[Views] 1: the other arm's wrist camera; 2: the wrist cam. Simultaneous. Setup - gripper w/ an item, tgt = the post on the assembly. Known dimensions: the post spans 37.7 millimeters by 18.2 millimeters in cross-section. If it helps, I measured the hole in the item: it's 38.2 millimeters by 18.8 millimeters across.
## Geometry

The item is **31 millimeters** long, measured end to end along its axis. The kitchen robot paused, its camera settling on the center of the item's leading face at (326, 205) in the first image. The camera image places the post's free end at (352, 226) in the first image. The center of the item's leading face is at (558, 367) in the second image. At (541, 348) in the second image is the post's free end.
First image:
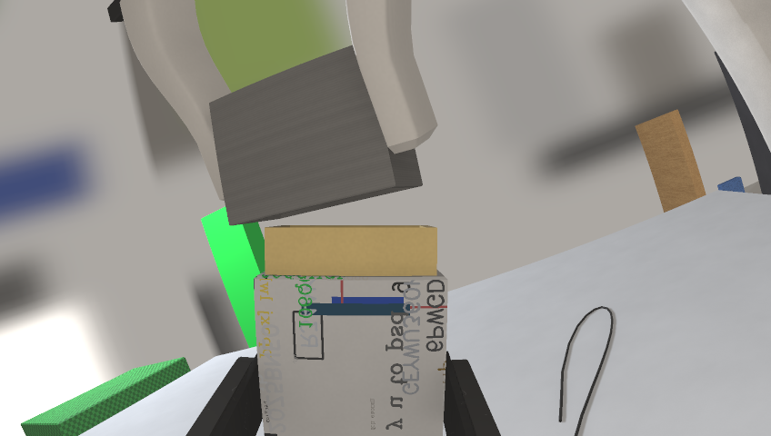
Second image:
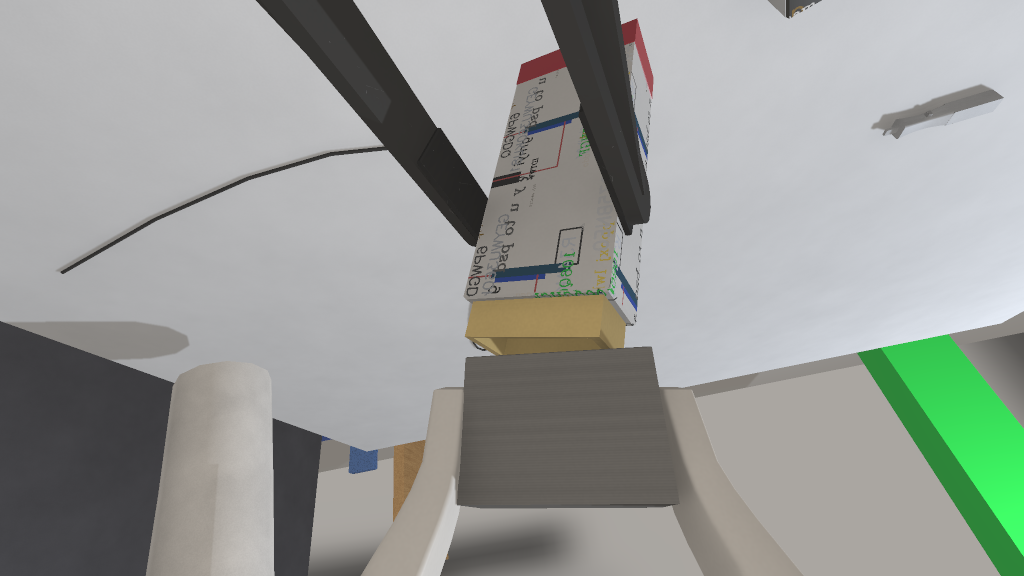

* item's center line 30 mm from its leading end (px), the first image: (303, 85)
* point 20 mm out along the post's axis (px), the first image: (352, 142)
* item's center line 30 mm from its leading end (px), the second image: (566, 502)
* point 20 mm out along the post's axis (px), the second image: (529, 427)
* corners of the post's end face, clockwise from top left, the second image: (464, 336), (599, 337), (622, 361), (499, 357)
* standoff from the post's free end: 4.9 mm
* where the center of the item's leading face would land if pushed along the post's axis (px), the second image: (561, 348)
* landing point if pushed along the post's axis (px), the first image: (326, 226)
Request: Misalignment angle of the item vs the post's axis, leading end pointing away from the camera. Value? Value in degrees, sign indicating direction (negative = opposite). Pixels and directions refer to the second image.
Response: 5
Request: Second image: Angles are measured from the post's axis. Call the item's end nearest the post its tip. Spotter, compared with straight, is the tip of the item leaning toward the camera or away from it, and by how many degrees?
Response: Away from the camera, 5°
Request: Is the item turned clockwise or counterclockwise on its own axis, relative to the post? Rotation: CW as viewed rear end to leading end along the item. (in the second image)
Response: clockwise
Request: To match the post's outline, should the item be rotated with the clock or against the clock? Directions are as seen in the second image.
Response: against
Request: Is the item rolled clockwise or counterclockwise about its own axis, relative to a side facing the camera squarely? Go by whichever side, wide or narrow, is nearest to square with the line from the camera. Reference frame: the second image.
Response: counterclockwise
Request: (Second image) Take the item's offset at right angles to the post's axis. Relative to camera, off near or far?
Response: Near
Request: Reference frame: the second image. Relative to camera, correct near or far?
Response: Far
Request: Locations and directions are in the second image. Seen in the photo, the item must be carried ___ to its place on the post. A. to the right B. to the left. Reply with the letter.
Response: B
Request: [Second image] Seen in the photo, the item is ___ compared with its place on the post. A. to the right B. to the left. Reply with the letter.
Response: A
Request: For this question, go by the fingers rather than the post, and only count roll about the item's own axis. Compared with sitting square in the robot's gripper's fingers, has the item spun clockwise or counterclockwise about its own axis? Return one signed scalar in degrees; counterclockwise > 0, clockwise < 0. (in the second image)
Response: 9
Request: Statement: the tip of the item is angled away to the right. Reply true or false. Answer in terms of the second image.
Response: false
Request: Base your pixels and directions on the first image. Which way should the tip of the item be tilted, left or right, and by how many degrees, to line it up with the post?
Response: Left, 12 degrees
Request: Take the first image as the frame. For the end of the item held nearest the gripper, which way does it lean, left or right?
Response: left
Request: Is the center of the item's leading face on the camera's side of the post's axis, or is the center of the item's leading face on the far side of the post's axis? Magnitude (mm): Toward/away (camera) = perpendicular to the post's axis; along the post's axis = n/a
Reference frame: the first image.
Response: 0.0 mm
